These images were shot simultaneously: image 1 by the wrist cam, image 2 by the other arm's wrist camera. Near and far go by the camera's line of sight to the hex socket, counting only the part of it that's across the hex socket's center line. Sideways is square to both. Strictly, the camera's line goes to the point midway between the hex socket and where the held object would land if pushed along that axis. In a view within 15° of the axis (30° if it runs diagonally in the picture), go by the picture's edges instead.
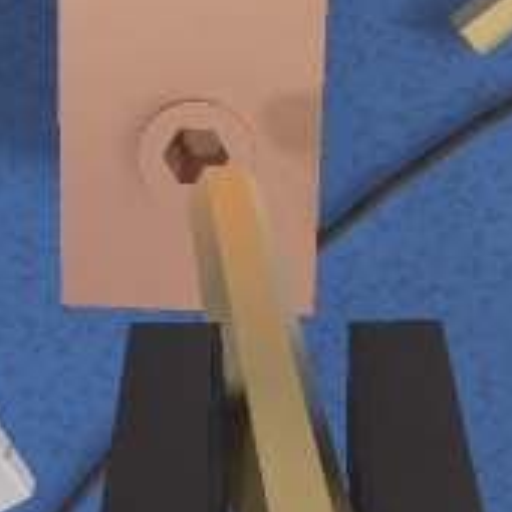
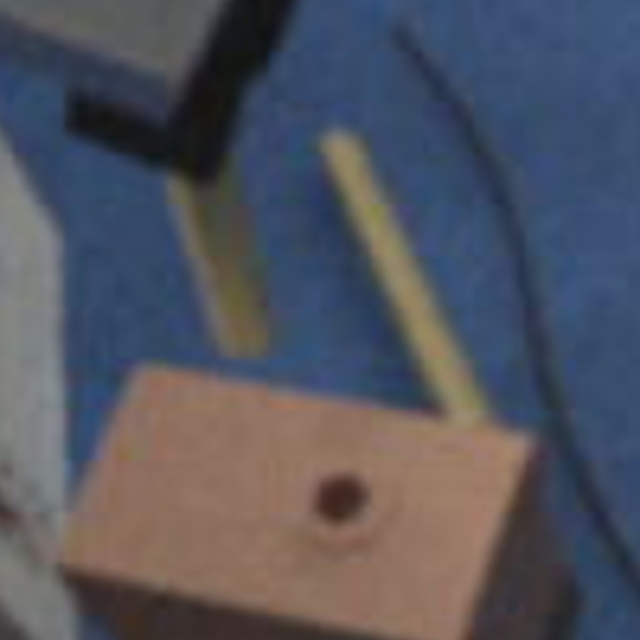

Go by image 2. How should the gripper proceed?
Tilt the held bit's back end 4° left and 5° to the near side, pivoting on its leading end. Roll it 3° clockwise, as seen from its back end. Move the held bit 2.9 mm right and 8.2 mm to the near side. Then push it straight in.
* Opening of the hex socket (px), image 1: (195, 156)
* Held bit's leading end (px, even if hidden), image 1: (224, 194)
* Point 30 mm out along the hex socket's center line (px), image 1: (182, 265)
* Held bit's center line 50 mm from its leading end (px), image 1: (285, 481)
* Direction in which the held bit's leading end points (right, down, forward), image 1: [-0.05, -0.25, 0.97]
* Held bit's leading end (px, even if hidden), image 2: (250, 340)
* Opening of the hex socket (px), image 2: (341, 498)
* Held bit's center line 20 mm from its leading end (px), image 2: (215, 223)
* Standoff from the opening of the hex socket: 28.2 mm
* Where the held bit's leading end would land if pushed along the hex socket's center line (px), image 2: (302, 462)
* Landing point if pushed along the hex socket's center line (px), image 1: (230, 101)
